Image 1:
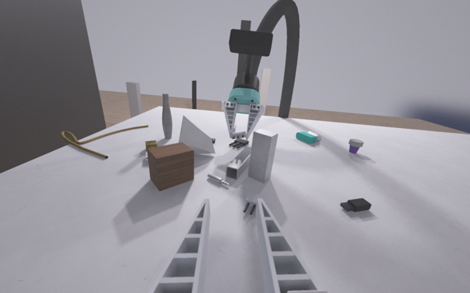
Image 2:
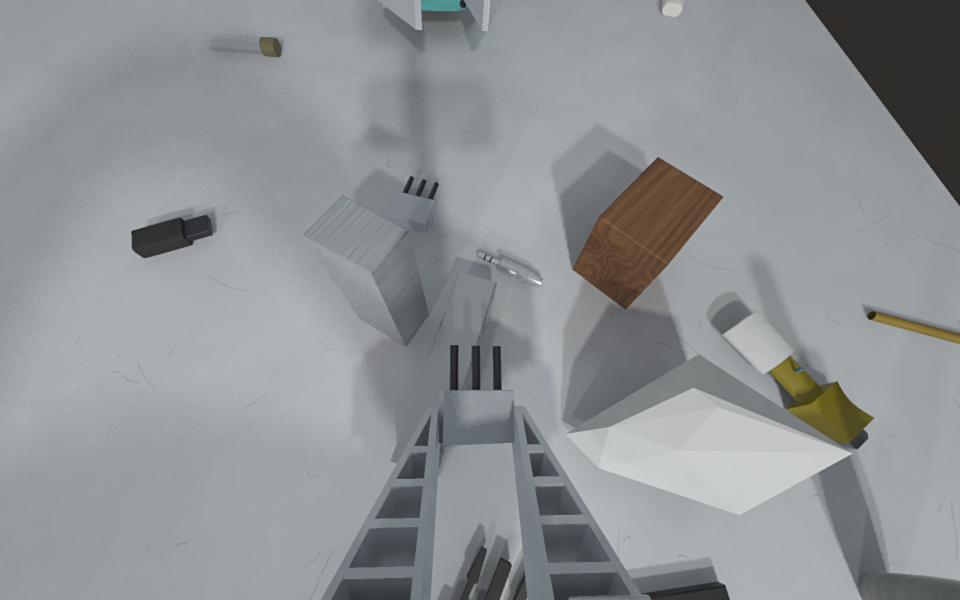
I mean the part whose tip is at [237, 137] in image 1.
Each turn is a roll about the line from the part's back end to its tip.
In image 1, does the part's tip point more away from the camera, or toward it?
toward
